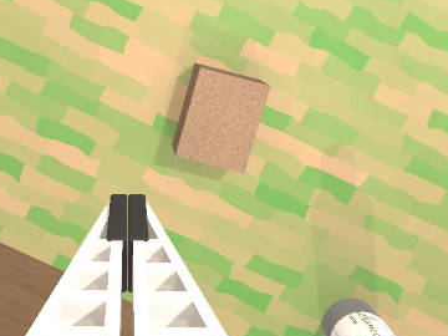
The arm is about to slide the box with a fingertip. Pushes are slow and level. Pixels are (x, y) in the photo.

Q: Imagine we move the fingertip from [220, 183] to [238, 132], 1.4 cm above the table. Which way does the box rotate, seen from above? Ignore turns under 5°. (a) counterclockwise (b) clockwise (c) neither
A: a
